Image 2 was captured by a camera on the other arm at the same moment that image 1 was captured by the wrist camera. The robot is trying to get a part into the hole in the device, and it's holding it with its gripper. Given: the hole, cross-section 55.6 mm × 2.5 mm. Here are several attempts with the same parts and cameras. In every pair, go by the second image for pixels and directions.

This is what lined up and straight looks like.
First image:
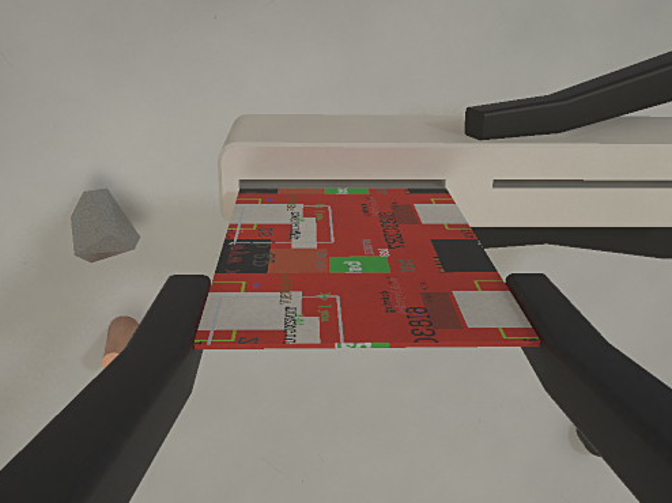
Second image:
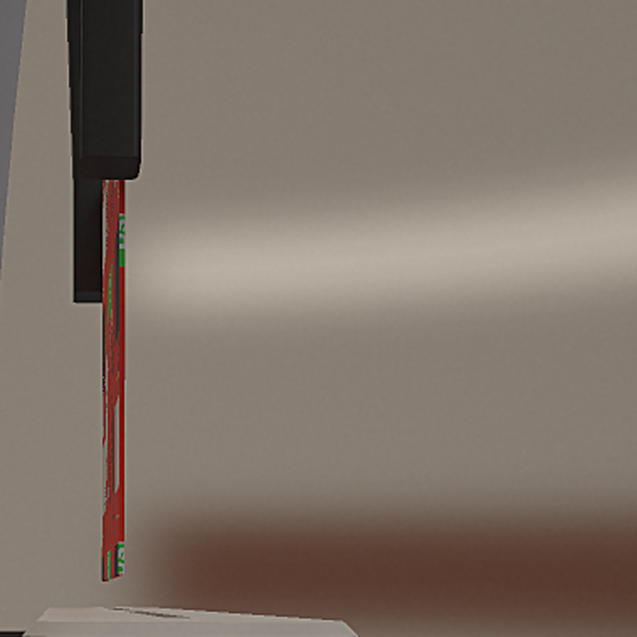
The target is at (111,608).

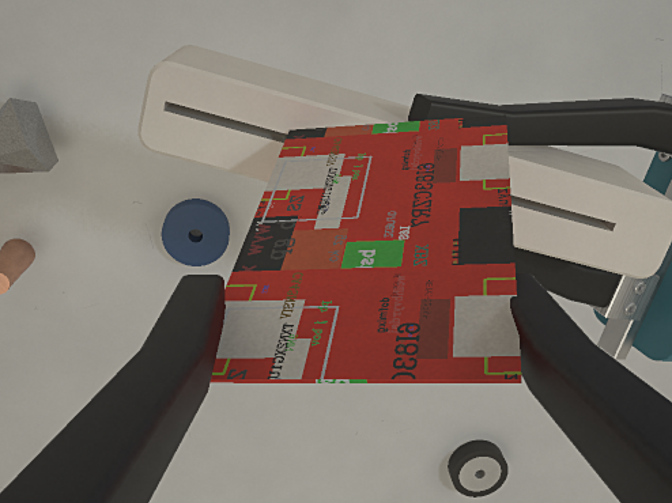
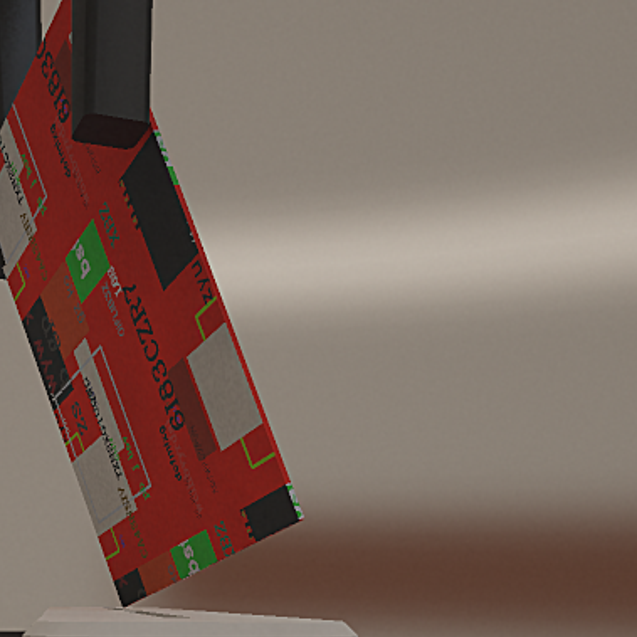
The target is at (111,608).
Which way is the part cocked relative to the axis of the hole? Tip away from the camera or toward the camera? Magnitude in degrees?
toward, 4 degrees

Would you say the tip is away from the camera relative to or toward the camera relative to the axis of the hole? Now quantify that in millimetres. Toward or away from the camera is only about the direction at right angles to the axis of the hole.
toward, 27.1 mm

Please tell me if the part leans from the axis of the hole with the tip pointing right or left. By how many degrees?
right, 20 degrees

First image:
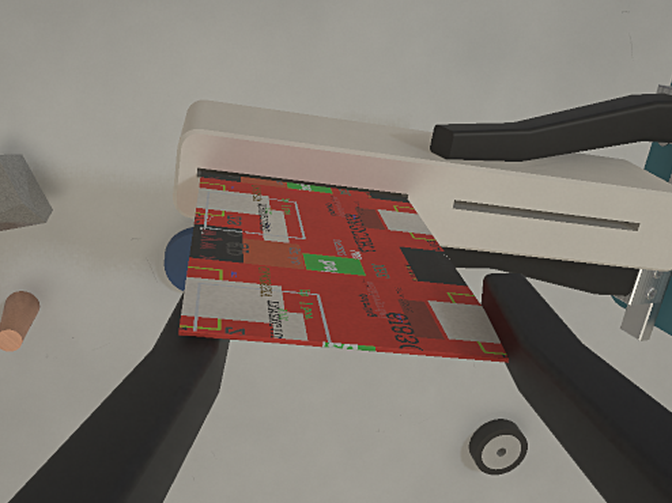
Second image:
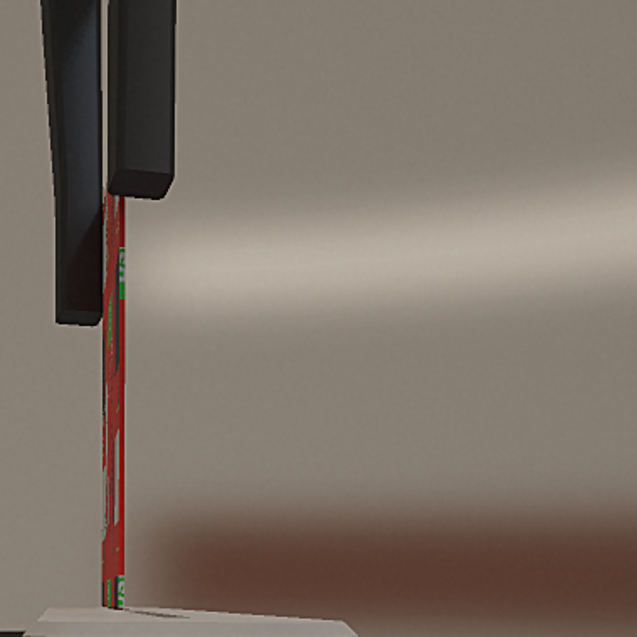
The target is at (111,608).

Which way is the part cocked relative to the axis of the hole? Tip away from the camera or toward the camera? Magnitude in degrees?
0 degrees

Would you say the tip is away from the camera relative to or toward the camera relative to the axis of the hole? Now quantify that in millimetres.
toward, 0.3 mm

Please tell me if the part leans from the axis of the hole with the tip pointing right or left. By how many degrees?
0 degrees

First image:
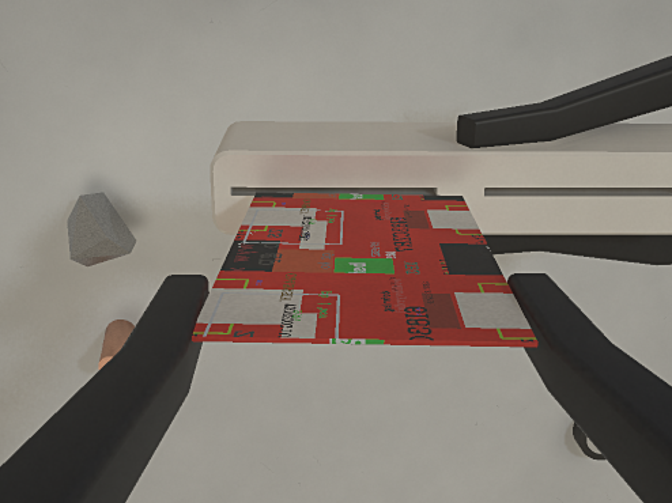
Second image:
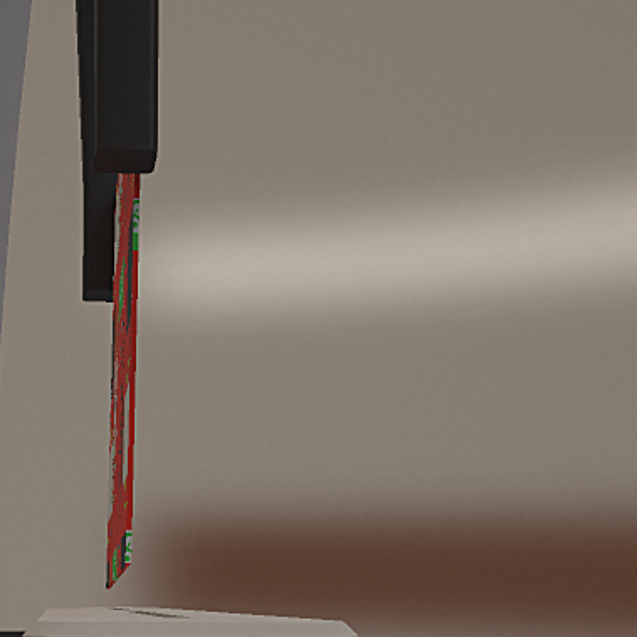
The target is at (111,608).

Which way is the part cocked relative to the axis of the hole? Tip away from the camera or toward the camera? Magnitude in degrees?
toward, 3 degrees

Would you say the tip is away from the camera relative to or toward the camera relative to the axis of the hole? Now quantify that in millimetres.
toward, 6.2 mm

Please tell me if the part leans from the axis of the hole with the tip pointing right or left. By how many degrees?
left, 1 degree

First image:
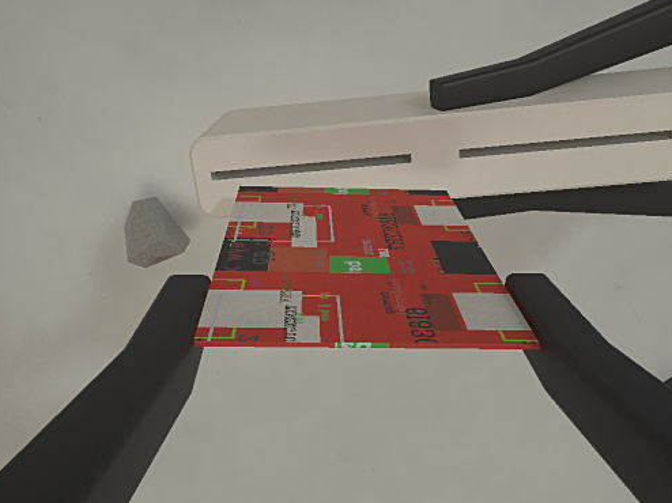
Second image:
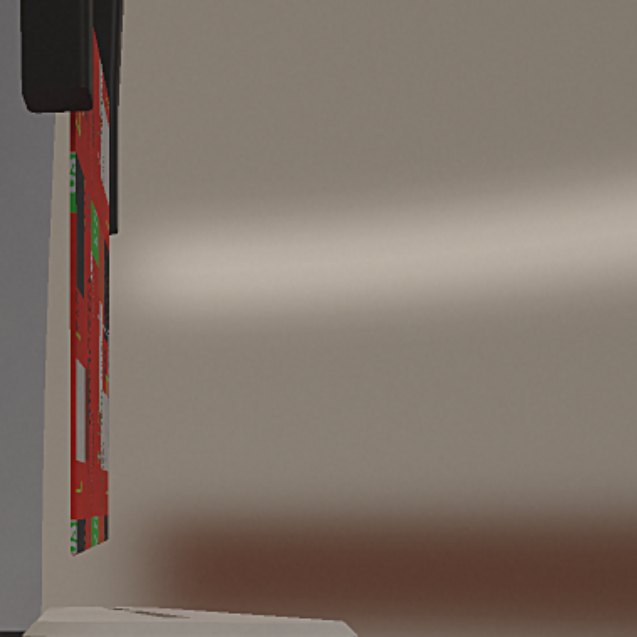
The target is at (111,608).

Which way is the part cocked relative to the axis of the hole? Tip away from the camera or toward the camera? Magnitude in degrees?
away, 6 degrees

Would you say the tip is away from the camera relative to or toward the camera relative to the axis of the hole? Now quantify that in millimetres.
toward, 9.8 mm

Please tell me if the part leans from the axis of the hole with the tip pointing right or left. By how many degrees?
0 degrees
